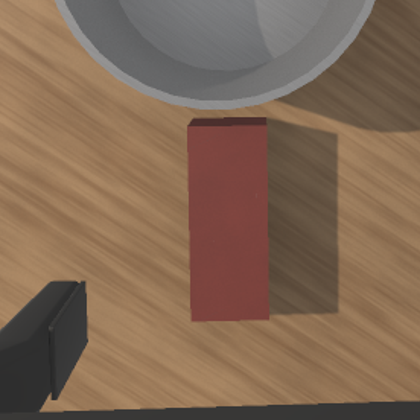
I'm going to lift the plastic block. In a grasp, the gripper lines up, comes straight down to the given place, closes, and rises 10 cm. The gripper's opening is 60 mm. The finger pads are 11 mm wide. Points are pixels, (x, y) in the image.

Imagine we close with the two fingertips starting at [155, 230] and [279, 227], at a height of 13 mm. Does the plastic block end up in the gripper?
Yes.
